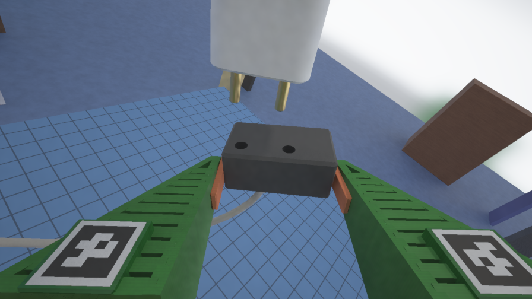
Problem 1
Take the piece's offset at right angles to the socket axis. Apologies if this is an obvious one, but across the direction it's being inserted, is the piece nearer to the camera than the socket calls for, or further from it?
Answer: further
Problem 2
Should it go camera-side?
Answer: Yes.
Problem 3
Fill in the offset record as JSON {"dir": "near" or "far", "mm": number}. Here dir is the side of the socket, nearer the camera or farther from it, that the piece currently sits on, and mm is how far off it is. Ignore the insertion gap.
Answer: {"dir": "far", "mm": 14}
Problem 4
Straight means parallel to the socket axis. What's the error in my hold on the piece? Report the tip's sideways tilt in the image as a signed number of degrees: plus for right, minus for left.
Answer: -6.8°
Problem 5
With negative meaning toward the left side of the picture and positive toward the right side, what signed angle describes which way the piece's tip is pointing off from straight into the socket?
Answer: -6.8°
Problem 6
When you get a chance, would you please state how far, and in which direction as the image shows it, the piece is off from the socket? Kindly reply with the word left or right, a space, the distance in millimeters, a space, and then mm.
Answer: left 3 mm
